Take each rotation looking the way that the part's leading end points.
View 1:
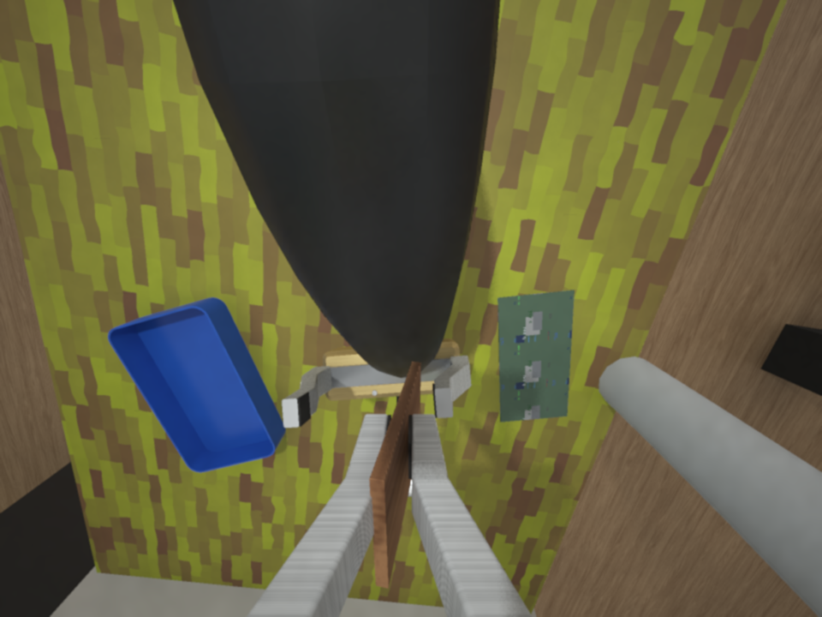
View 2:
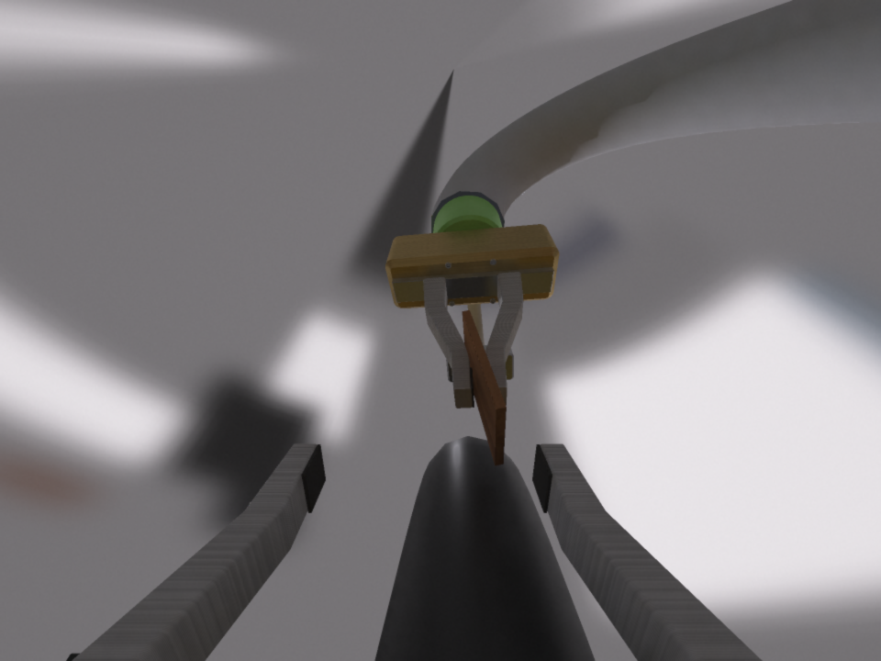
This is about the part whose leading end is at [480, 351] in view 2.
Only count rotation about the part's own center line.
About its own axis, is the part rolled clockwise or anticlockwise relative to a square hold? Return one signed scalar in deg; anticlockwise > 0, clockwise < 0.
-10.6
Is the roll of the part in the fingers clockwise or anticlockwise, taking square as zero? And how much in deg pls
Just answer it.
10.6° clockwise
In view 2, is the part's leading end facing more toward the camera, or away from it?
toward
